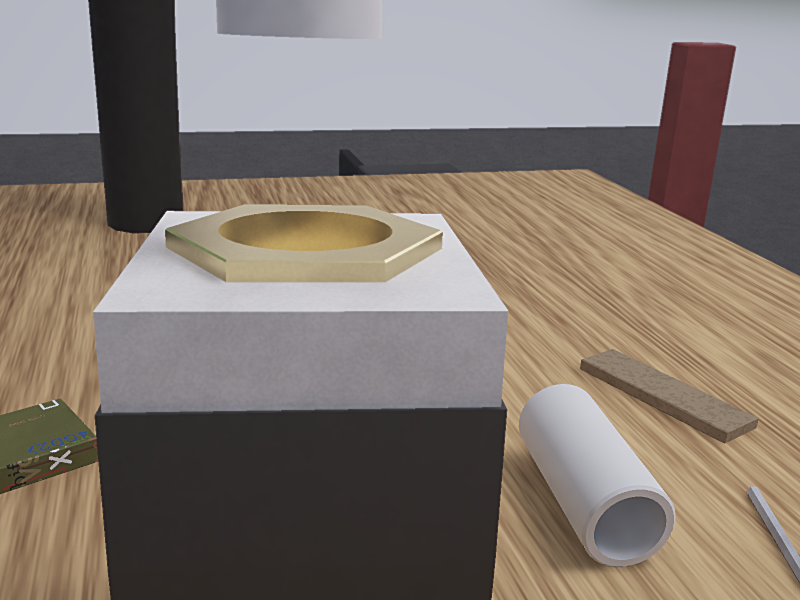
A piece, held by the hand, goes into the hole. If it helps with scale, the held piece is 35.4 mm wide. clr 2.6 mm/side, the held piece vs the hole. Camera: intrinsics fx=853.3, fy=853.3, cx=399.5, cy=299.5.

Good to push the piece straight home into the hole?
Yes. It's lined up and straight, so slide it straight in.
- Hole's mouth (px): [306, 229]
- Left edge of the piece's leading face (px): [217, 33]
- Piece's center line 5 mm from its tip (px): [300, 11]
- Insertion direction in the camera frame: [-0.03, 0.95, 0.31]
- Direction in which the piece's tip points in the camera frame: [-0.03, 0.95, 0.31]
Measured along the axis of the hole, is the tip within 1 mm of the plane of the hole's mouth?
No
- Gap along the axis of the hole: 43 mm
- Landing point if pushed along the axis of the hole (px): [300, 230]
